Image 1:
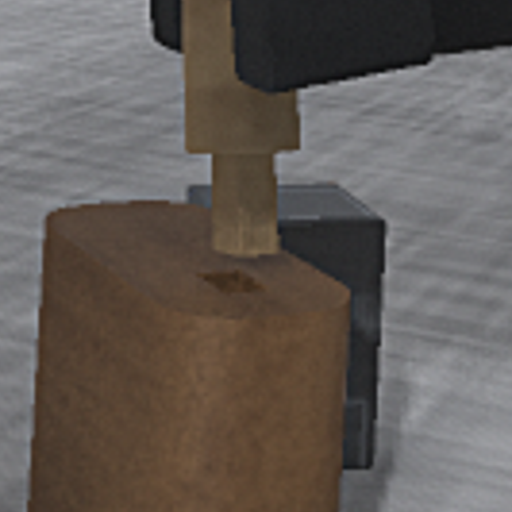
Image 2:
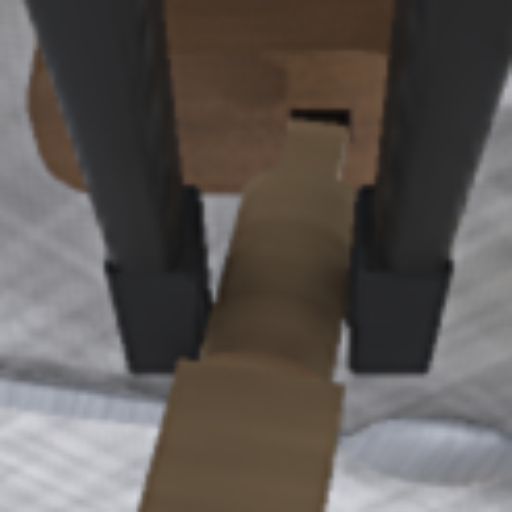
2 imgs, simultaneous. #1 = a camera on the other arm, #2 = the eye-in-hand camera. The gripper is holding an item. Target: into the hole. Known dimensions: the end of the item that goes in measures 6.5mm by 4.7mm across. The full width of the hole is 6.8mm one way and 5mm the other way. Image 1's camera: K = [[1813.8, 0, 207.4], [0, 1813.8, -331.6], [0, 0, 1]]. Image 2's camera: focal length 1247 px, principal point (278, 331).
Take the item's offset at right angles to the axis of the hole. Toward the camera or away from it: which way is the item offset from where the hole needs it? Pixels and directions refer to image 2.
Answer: Toward
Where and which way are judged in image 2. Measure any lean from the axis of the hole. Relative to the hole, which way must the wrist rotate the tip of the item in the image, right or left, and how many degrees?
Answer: Left, 10 degrees
